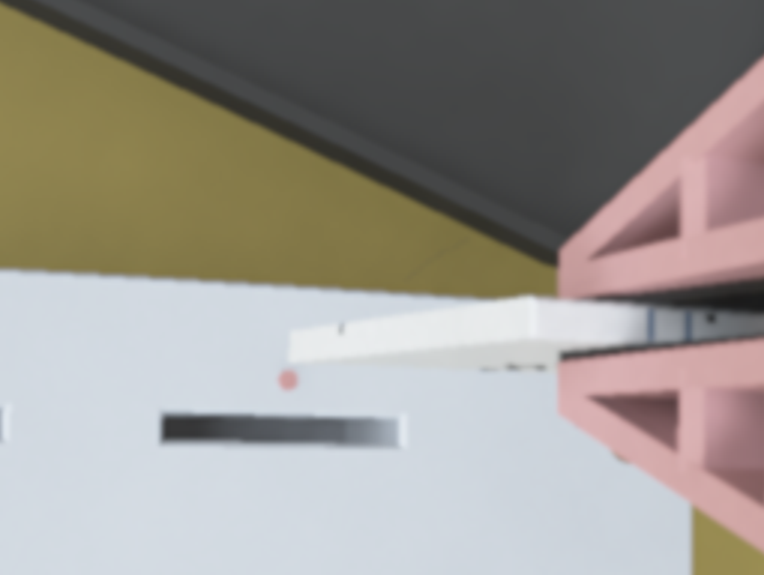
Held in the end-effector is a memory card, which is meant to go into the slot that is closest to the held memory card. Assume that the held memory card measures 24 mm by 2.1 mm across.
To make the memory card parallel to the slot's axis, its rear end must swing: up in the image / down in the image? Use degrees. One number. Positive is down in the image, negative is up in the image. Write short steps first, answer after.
Leading end at (443, 354)
30 mm back along its center line: (696, 331)
If it were straight, that would be at (700, 326)
The difference has a component of 4.6 px down in the image
At about 17.78 px/mm, that's 4.6 / 17.78 = 0.3 mm
Its rear end leans asin(0.3 / 30) = 1° that way, so its leading end points up in the image
Answer: -1

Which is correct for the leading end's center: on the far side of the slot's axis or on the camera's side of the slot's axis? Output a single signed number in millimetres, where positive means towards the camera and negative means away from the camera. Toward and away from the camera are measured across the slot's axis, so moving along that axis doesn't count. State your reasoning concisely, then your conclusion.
Leading end at (443, 354), slot at (286, 428)
Gap along the axis ≈ 39.5 mm
Pushed straight in, it lands at (240, 377)
Its miss has a component of 42.6 px towards the camera
Scale that way ≈ 9.8 px/mm
Offset = 42.6 / 9.8 = 4.3 mm
Answer: 4.3
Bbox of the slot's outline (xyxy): [163, 411, 402, 444]
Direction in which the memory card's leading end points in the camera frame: [-0.57, 0.00, 0.82]
